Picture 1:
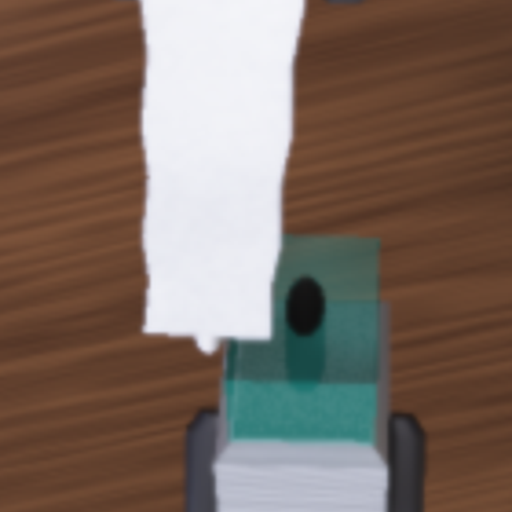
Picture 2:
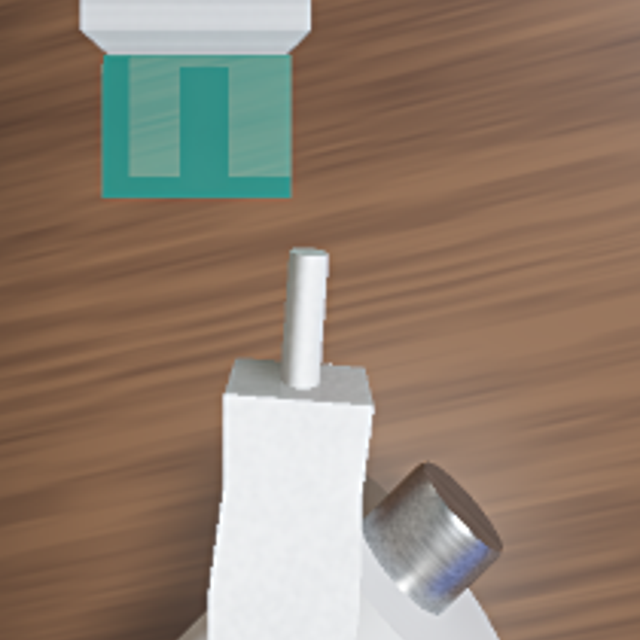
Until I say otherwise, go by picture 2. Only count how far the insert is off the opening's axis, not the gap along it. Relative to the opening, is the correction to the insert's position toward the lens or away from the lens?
Away from the lens

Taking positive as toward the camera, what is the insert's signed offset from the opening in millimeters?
+6.1 mm

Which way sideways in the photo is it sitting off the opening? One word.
right

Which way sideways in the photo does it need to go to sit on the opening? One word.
left

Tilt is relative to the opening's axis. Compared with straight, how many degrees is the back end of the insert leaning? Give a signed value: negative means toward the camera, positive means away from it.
-2°

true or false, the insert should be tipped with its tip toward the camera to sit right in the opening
true

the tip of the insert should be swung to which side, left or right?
left
